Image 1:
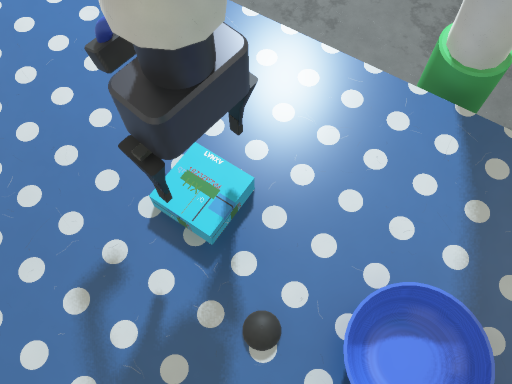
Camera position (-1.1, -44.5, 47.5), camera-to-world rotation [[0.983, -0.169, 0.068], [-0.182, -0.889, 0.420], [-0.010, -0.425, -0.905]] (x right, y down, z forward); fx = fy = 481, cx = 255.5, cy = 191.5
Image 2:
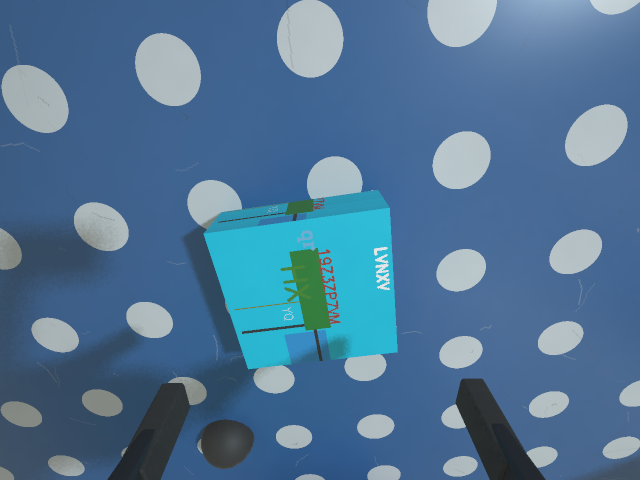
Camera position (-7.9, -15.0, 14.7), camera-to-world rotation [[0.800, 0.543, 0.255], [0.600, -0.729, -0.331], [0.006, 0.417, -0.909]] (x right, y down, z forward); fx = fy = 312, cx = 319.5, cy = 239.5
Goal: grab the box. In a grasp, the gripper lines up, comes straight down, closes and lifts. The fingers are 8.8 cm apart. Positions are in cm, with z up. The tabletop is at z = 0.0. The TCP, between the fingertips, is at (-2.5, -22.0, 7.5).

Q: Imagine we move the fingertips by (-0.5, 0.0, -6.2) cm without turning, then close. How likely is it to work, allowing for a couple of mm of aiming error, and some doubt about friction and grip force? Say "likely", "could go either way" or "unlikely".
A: likely

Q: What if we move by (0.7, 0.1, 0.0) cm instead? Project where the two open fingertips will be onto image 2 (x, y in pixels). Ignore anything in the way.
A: (207, 401) and (473, 397)

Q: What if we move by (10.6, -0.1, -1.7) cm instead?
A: (408, 458) and (598, 455)

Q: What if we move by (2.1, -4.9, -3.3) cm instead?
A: (205, 409) and (384, 407)
